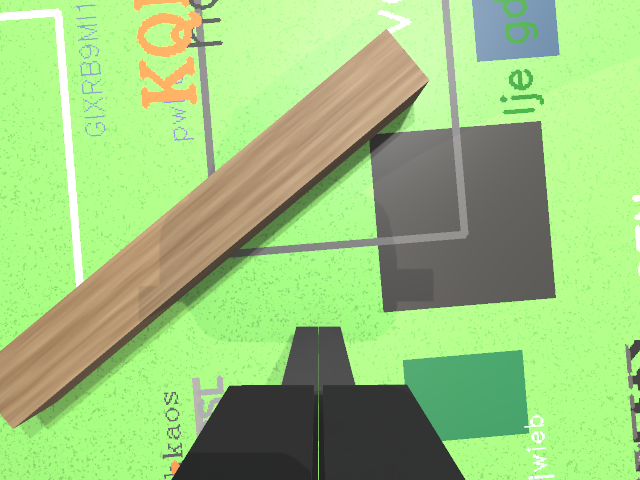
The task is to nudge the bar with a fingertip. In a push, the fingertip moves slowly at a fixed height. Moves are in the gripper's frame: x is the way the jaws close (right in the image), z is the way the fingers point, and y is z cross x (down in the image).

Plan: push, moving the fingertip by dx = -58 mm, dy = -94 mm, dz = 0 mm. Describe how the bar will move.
It slides, and turns counterclockwise by about 30° (seen from above).

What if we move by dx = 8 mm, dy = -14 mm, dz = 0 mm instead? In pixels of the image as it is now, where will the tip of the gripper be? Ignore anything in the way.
(334, 315)

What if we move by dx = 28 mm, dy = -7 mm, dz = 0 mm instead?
(377, 329)
